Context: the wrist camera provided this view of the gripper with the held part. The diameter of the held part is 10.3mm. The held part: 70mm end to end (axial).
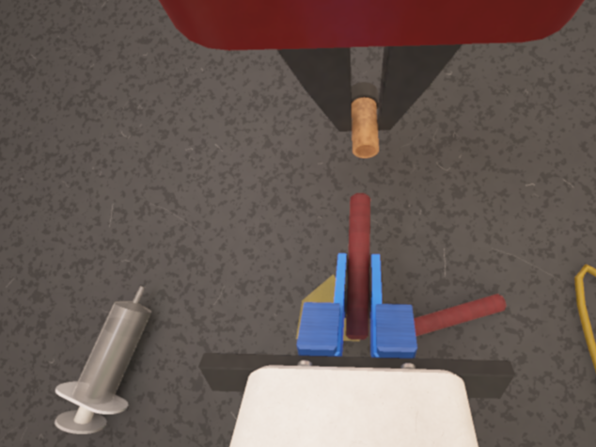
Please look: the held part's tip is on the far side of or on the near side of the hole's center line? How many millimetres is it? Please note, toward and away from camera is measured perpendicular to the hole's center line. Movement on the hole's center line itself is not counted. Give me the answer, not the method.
near side, 2.6 mm
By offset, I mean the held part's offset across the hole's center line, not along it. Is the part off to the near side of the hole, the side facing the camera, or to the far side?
near
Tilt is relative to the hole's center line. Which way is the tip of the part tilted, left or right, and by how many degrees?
Right, 3 degrees
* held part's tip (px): [360, 195]
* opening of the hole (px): [365, 150]
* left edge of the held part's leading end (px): [353, 195]
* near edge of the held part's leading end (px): [360, 192]
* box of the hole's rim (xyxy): [355, 144, 375, 156]
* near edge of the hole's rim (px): [365, 144]
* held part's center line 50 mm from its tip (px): [358, 295]
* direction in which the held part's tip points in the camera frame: [0.02, -0.96, 0.28]
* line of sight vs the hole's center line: 57°
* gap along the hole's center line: 27.1 mm
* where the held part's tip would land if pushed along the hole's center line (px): [358, 148]
